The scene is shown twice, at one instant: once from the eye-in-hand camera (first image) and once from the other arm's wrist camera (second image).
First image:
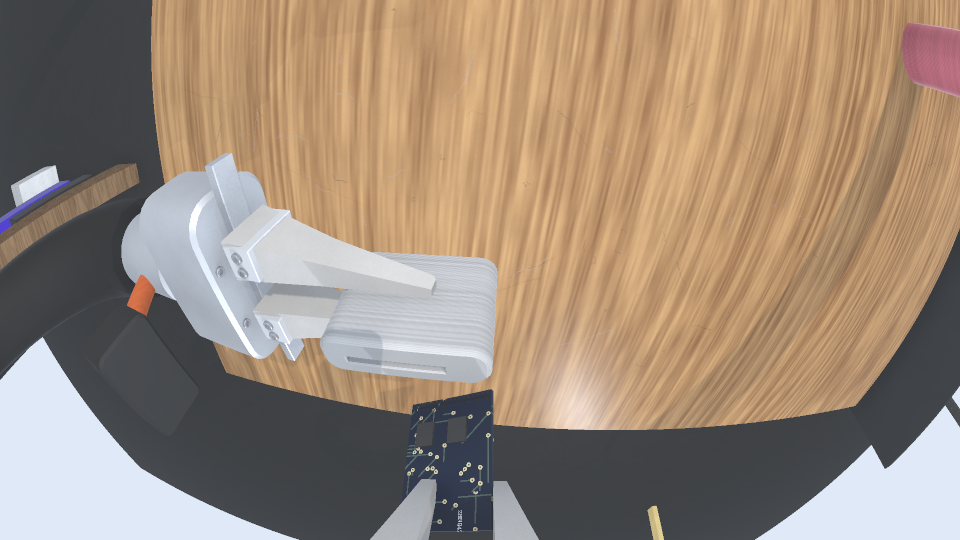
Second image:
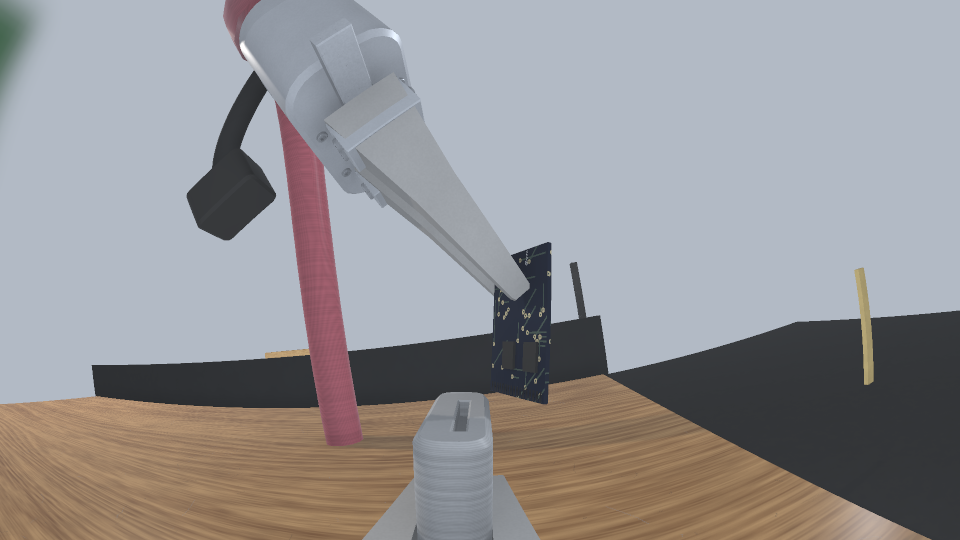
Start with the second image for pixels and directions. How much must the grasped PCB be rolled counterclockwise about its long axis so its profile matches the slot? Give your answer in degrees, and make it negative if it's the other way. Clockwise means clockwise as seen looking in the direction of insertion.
-27
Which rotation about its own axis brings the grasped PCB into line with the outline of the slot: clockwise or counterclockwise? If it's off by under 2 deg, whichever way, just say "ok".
clockwise
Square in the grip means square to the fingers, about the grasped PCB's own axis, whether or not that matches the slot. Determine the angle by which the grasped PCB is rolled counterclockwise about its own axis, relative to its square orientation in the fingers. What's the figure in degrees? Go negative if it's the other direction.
+25
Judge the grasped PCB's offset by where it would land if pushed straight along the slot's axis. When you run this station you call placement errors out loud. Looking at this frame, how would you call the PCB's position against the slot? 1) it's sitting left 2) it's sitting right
2
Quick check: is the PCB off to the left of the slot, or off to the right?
It's off to the right.
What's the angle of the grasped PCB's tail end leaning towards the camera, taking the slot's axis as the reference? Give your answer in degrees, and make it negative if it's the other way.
-3
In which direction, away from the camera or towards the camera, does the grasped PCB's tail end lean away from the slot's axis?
away
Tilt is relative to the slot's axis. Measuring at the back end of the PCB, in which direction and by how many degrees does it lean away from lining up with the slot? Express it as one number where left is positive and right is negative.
-2°
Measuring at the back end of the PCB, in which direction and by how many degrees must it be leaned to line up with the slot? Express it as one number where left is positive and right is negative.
+2°
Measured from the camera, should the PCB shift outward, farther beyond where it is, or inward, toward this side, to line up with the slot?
Inward
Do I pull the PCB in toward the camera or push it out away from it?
Pull it in toward the camera, 21.1 mm.
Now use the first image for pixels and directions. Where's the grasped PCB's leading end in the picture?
(451, 398)
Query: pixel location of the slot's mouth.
(393, 365)
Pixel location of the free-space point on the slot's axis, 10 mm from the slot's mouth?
(387, 388)
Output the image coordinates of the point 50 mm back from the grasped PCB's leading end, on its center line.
(443, 523)
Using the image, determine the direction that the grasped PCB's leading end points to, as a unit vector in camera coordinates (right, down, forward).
[0.01, -0.67, 0.74]
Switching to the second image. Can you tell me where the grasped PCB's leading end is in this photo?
(515, 396)
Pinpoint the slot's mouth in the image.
(462, 413)
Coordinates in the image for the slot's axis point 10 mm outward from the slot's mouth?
(462, 381)
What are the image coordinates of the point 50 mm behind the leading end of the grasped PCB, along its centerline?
(520, 260)
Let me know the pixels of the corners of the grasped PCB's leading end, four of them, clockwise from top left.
(490, 390), (493, 390), (547, 404), (543, 404)
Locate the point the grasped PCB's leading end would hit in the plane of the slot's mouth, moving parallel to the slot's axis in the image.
(515, 398)
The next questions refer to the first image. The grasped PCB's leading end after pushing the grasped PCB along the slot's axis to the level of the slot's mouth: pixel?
(451, 396)
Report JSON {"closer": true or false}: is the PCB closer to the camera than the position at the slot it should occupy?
{"closer": false}
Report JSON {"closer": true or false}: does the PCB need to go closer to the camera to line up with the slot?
{"closer": true}
